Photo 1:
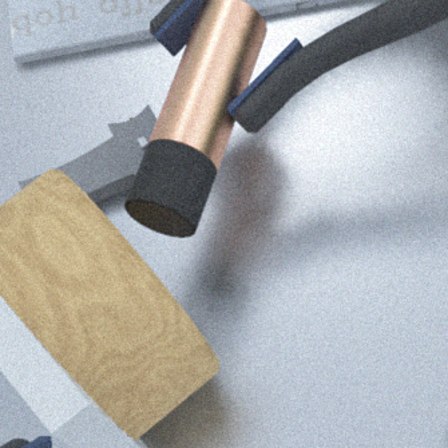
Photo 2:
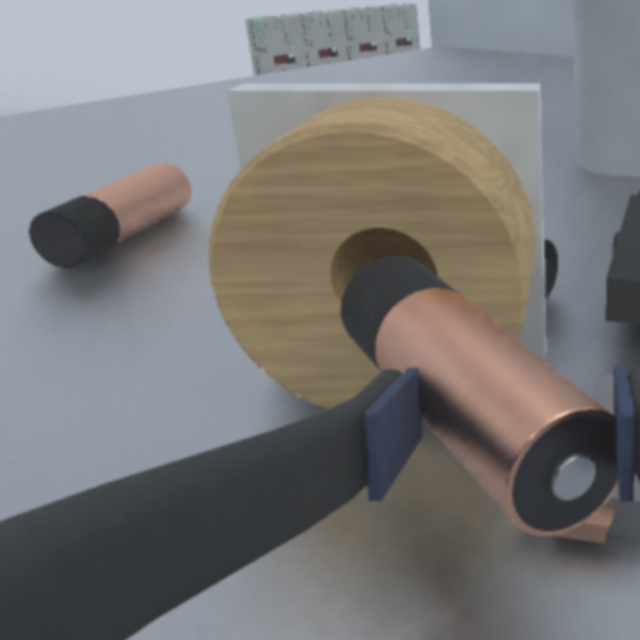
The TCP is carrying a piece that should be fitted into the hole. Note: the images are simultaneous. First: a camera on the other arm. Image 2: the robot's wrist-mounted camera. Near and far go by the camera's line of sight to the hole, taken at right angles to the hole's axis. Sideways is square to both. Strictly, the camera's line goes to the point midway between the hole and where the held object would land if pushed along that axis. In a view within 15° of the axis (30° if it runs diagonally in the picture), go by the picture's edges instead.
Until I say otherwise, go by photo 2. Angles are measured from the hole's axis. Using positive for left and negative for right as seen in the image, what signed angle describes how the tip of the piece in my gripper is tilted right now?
28°
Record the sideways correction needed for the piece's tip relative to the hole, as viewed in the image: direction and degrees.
Right, 28°
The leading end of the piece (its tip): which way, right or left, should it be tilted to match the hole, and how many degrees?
Right, 28°
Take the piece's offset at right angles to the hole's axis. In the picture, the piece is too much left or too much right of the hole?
Too much right
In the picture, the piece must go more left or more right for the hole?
More left
